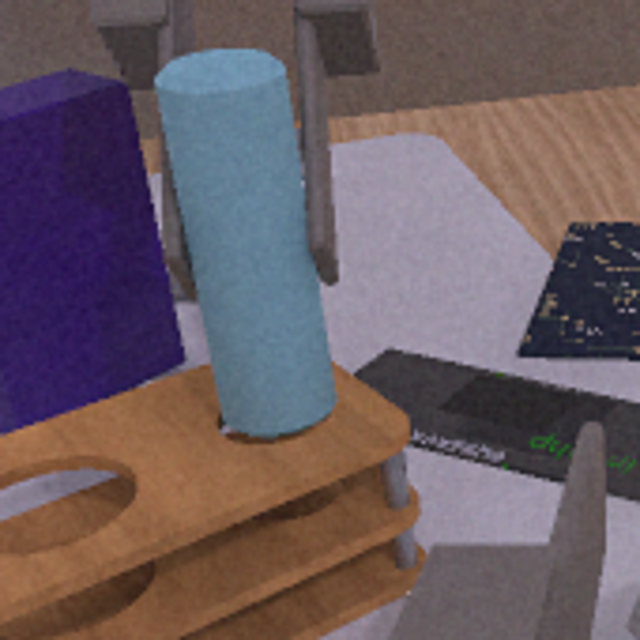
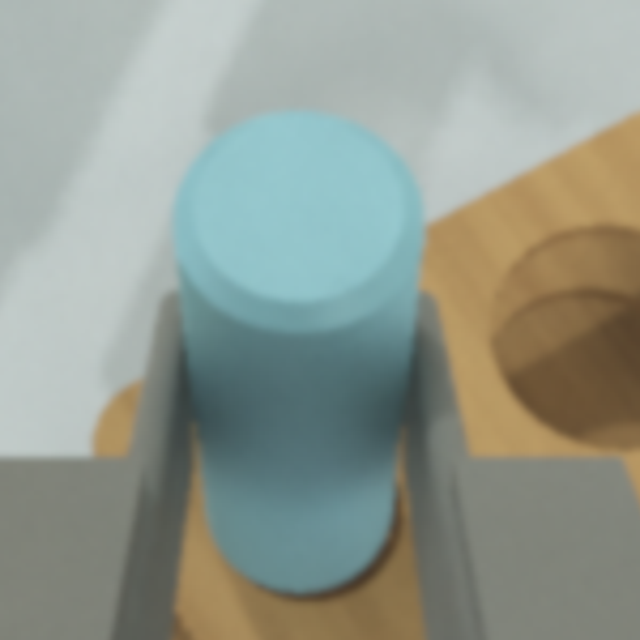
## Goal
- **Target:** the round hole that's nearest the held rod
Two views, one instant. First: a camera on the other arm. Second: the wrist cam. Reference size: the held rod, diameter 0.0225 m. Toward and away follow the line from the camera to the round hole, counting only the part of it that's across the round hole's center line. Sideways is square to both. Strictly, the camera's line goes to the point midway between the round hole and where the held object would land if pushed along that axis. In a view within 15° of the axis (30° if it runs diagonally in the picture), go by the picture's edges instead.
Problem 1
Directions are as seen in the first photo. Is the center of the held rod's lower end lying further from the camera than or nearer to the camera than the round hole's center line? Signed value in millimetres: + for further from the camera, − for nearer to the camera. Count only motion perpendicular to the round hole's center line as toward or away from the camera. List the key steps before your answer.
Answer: The first photo: lower end at (281, 413), round hole at (275, 414)
The second photo: lower end at (298, 506), round hole at (309, 509)
Let g be the gap along the axis, d the offset away from the first photo's camera, and s the offset to the right in the first photo
s ≈ 1.2 mm
In the first photo it looks -0.1 mm out along the axis: 0.87 g + 0.49 d = -0.1
In the second photo it looks 0.4 mm out along the axis: 0.35 g - 0.92 d - 0.16 s = 0.4
Solving: g = 0.2 mm, d = -0.6 mm
=> -0.6
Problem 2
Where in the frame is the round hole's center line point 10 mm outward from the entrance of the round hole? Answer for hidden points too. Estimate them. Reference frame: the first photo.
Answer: (267, 371)
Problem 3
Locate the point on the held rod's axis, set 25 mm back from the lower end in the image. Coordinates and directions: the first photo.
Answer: (261, 304)
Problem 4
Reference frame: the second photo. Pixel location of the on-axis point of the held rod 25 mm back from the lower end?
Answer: (298, 425)
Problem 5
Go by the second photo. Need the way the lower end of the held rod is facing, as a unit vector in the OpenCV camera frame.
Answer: [0.00, 0.53, 0.85]
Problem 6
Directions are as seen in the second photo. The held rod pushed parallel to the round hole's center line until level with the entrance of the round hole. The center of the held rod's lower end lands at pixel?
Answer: (298, 507)
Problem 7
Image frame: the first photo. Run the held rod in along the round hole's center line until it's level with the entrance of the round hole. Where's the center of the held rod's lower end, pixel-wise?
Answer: (281, 414)
